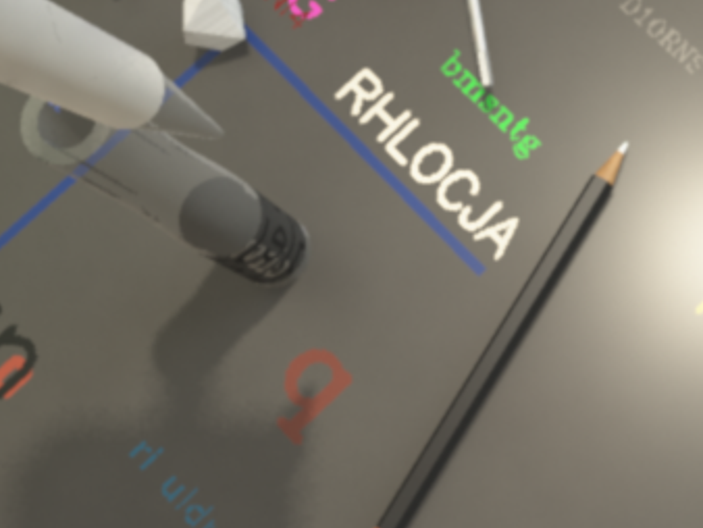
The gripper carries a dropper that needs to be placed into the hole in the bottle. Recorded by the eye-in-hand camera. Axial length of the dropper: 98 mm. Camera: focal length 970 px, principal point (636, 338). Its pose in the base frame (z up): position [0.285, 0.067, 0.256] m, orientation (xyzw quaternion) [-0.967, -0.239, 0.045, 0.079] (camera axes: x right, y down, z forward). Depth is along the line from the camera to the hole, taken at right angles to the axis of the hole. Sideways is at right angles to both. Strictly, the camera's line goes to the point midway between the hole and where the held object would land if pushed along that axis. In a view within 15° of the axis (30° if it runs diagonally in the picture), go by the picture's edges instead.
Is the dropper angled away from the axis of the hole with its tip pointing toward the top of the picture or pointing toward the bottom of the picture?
Up
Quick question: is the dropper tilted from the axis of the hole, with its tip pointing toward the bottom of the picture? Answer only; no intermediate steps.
No
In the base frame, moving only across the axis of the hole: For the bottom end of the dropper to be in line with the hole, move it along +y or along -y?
-y
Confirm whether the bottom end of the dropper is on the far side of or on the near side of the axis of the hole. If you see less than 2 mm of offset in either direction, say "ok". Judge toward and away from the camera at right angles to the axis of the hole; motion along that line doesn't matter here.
Near side
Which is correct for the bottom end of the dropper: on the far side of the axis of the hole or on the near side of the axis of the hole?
Near side
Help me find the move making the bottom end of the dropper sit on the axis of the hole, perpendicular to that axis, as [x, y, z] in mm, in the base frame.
[-32.1, -9.7, 0.0]
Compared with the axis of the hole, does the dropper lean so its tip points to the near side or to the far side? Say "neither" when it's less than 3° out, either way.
Far side
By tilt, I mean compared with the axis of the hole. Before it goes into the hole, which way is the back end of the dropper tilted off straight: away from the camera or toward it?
The back end is tilted 5.3° toward the camera.
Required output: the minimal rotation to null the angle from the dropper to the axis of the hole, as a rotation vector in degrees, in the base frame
[-8, -4, 0]
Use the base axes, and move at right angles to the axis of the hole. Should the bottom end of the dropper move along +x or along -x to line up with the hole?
-x
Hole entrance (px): (66, 119)
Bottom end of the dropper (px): (217, 133)
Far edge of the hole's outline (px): (44, 103)
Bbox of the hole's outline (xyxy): [36, 91, 96, 148]
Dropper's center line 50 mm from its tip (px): (22, 40)
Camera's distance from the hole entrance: 21.2 cm
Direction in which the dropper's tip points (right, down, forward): [0.05, 0.02, 1.00]
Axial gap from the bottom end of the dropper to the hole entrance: 8.0 mm
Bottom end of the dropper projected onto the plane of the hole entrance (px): (238, 150)
